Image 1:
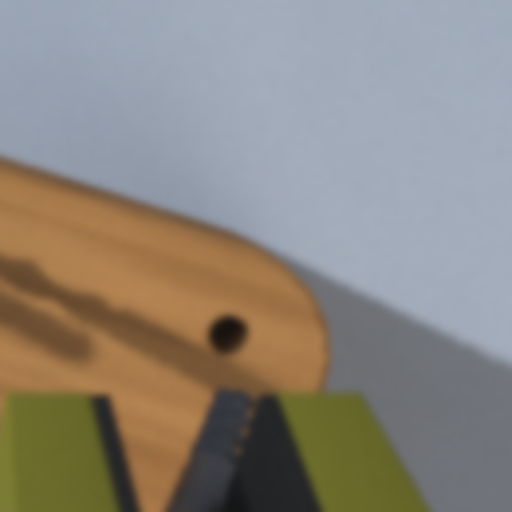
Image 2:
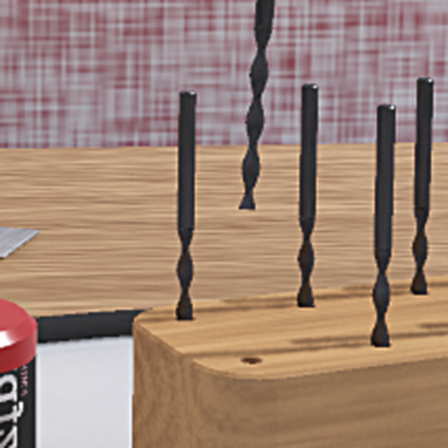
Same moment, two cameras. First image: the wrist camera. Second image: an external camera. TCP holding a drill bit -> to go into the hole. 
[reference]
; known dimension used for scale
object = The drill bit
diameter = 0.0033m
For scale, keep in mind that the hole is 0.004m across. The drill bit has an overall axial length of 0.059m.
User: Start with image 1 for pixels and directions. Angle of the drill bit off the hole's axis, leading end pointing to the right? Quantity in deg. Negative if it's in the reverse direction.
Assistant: 6
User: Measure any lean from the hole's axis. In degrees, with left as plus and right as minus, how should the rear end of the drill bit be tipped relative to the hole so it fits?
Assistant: -6°
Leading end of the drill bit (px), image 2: [247, 209]
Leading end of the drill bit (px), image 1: [233, 400]
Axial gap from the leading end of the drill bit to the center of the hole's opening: 26.5 mm
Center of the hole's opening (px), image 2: [250, 359]
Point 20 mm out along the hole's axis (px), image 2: [253, 248]
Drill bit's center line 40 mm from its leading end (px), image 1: [199, 503]
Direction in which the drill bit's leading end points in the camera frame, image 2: [-0.08, 1.00, 0.05]
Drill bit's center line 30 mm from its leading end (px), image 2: [262, 39]
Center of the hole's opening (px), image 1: [229, 335]
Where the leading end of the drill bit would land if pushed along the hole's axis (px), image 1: [218, 359]
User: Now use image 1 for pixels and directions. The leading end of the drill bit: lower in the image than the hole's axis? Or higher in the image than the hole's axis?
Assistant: Lower
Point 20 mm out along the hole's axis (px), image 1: [241, 361]
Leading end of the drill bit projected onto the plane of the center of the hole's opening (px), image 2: [244, 355]
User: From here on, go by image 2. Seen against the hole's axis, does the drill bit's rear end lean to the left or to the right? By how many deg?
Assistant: Right, 4 degrees
